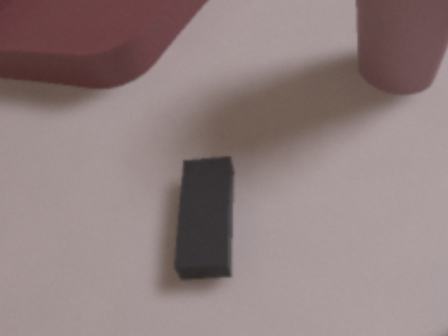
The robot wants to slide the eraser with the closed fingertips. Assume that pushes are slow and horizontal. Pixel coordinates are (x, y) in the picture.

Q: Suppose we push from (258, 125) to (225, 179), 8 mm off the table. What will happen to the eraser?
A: It slides along with almost no turn.
